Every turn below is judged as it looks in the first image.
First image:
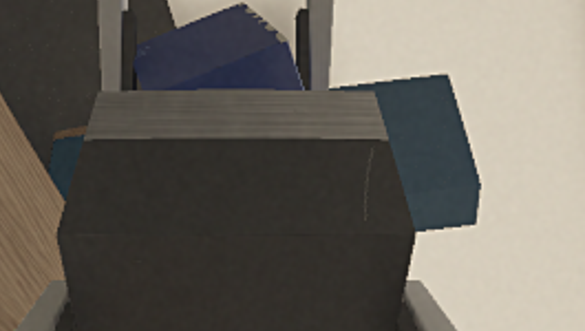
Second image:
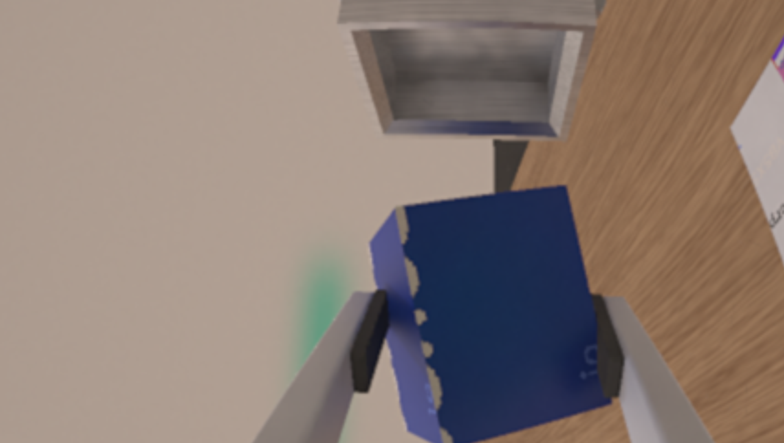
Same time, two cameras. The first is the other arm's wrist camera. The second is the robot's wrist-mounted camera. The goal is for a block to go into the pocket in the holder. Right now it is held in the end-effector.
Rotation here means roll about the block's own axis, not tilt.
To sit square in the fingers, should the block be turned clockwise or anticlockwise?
clockwise

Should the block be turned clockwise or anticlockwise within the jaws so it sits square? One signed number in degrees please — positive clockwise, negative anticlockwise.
19
